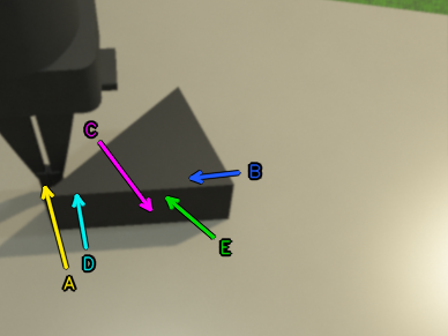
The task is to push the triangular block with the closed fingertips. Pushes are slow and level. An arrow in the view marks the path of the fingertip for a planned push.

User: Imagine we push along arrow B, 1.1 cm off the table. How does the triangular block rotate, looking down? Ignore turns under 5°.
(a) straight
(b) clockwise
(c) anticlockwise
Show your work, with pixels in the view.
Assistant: The push goes from (238, 172) to (191, 178).
In the view, it goes mostly left.
The center of mass is at (153, 173). Projected to the push's height, it's at (154, 181).
The push's line passes through the center of mass.
Pushing left, through the center of mass, slides it with almost no turn.
Answer: a
